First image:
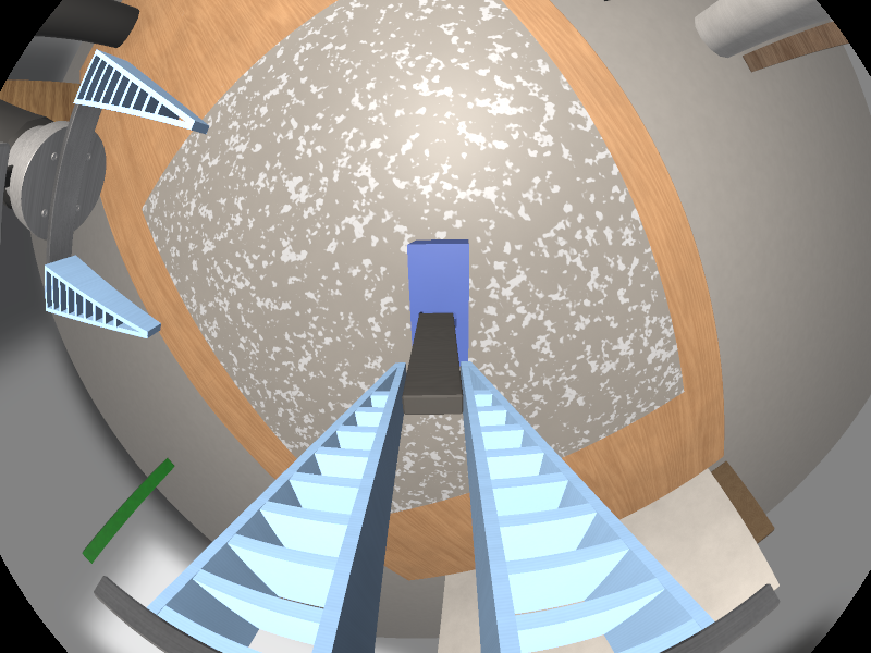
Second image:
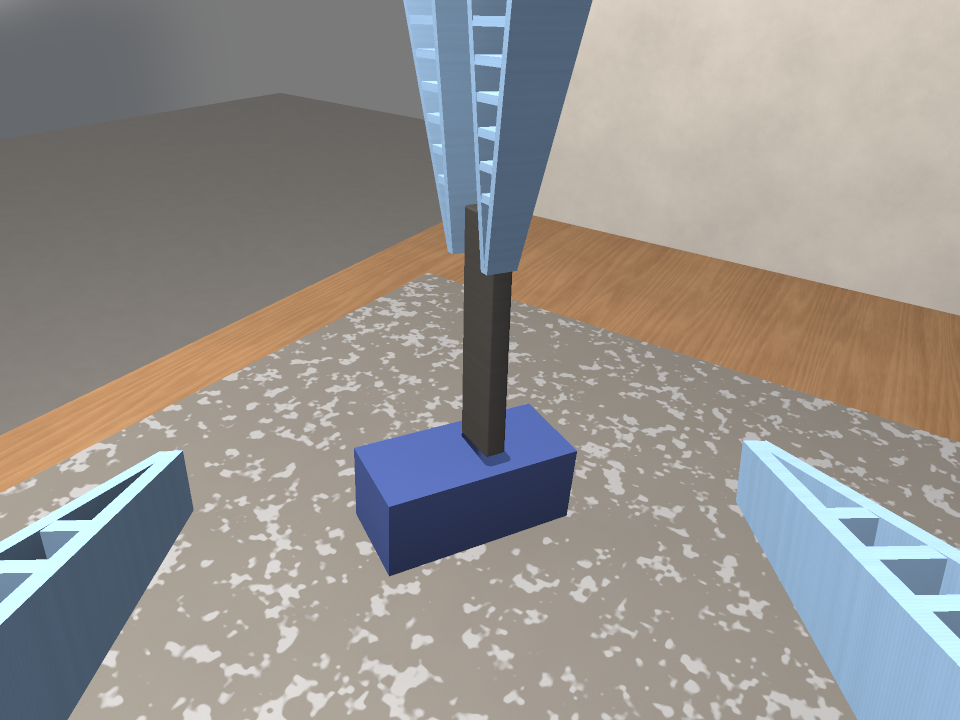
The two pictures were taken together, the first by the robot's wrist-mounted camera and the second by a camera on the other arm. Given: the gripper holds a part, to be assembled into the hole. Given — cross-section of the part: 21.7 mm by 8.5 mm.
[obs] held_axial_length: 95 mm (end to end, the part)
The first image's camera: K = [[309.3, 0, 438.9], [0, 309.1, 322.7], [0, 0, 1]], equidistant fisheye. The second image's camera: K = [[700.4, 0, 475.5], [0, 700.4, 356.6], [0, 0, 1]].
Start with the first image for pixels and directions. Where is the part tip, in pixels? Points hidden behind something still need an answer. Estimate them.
x=436, y=319

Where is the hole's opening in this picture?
x=437, y=320

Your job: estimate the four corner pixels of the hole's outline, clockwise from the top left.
x=418, y=311, x=456, y=311, x=456, y=328, x=419, y=328

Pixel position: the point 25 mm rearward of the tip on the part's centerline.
x=435, y=333

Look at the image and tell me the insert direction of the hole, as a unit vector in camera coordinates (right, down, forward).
[0.09, -0.34, 0.94]

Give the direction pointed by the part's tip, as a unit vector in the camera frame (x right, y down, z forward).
[0.00, -0.34, 0.94]

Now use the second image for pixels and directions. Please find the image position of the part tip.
x=482, y=442

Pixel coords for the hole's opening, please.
x=485, y=446

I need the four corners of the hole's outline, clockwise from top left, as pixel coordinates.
x=459, y=433, x=483, y=426, x=512, y=460, x=487, y=467

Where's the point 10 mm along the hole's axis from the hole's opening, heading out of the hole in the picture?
x=487, y=426

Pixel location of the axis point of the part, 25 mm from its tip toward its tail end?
x=484, y=387

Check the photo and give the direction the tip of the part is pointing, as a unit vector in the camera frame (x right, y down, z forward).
[-0.02, 0.90, 0.43]

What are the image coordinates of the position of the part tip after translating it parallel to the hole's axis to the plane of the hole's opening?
x=482, y=448

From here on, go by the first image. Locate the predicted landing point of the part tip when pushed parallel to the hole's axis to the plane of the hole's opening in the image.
x=436, y=317

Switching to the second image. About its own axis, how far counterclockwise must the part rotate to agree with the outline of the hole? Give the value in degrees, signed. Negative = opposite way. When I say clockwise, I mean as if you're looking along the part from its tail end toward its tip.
0

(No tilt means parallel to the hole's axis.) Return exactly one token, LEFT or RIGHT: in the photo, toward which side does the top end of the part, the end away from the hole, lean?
LEFT

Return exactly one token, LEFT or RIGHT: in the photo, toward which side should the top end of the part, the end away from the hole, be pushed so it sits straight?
RIGHT

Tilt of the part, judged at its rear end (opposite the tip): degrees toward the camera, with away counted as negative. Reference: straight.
-4°

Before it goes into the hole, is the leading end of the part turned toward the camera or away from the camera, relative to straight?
toward

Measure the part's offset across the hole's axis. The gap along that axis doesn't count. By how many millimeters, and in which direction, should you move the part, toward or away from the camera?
1 mm away from the camera

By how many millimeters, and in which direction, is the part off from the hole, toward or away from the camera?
1 mm toward the camera
